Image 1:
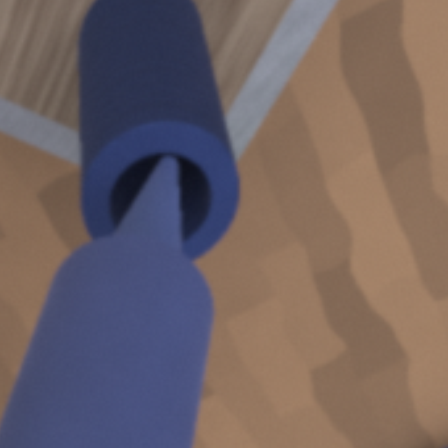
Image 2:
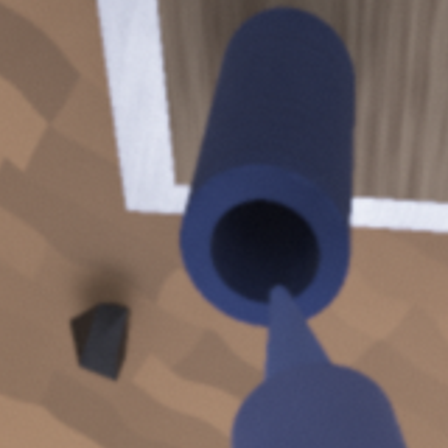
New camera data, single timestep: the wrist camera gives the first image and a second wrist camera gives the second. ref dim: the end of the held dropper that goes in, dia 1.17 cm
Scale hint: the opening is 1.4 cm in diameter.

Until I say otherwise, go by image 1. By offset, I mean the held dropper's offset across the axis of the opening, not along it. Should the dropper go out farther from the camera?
Yes
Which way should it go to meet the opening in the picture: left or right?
Left
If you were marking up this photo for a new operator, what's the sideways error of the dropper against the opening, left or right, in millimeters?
Right, 1.7 mm
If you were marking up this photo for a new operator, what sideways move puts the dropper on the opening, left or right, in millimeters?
Left, 1.7 mm
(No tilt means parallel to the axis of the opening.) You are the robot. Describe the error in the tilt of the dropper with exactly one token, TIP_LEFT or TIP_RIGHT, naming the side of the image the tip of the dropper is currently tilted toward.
TIP_RIGHT
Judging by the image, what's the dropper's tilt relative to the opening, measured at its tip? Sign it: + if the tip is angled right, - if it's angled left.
11°
